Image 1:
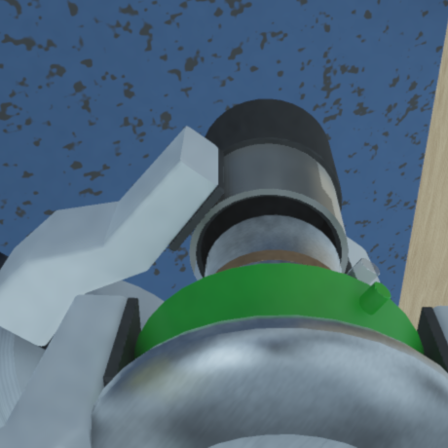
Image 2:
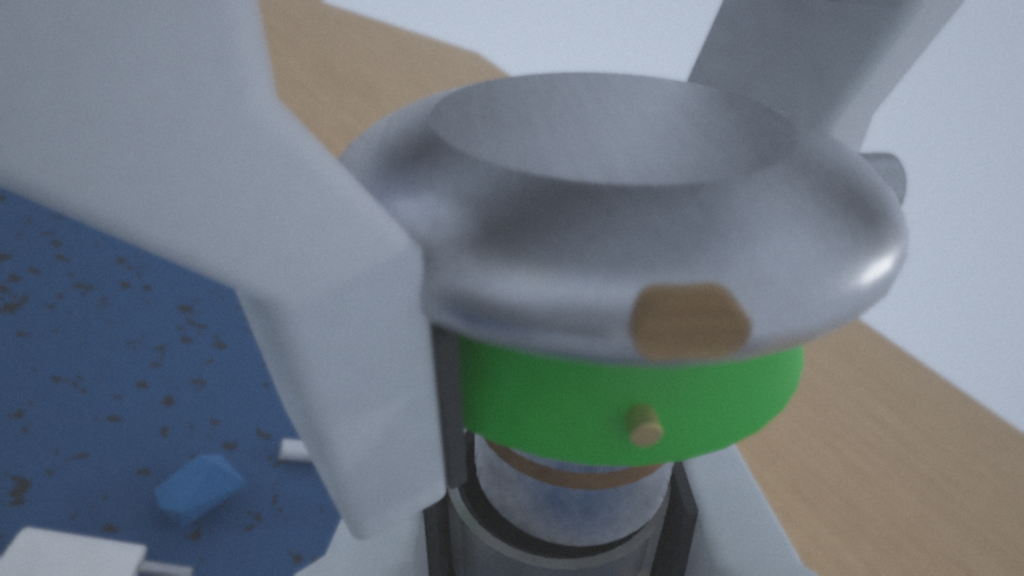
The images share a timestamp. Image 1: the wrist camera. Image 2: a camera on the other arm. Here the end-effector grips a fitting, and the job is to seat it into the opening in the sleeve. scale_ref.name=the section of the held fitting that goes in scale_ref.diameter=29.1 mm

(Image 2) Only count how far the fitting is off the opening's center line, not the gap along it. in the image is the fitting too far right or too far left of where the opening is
too far right
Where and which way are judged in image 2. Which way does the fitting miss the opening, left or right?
right
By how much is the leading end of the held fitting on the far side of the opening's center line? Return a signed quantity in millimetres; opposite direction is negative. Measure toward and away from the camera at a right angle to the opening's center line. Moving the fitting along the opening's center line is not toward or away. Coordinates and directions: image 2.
-1
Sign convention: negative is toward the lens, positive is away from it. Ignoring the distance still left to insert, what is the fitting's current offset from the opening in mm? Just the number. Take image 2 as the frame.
-1
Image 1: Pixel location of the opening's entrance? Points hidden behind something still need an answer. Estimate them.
(268, 256)
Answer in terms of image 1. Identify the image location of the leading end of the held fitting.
(272, 267)
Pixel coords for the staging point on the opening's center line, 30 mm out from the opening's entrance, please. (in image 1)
(271, 365)
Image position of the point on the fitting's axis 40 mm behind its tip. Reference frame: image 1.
(279, 431)
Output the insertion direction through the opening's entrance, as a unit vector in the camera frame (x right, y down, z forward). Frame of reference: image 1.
[0.03, -0.48, 0.88]
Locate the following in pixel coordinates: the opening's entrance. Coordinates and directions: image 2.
(557, 462)
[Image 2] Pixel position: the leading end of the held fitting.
(570, 463)
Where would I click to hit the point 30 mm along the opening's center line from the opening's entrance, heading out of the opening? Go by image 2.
(570, 305)
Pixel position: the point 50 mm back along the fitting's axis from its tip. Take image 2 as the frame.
(604, 147)
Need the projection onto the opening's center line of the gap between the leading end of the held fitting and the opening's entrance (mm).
1 mm
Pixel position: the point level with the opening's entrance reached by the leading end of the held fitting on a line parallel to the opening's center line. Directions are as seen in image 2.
(569, 468)
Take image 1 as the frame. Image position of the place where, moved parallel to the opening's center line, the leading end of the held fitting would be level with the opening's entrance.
(272, 264)
